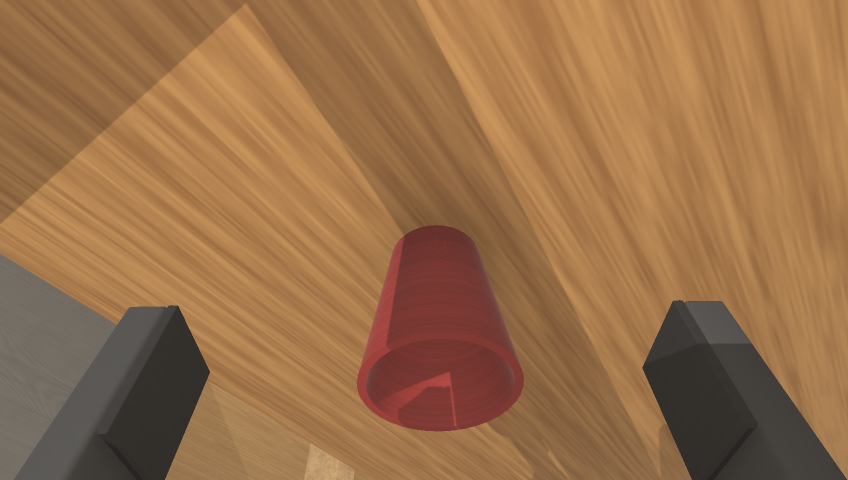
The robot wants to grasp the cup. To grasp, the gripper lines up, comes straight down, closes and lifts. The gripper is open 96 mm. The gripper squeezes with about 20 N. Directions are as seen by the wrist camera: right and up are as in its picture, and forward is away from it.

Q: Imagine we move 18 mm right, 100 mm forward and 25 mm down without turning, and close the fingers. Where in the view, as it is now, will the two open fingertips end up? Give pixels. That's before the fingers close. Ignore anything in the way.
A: [354, 348] and [582, 346]

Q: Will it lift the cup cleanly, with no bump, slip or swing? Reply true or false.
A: true

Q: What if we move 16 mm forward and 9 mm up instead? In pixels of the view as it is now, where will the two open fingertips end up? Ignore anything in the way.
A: [228, 289] and [622, 285]

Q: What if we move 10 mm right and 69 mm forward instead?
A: [317, 298] and [586, 295]
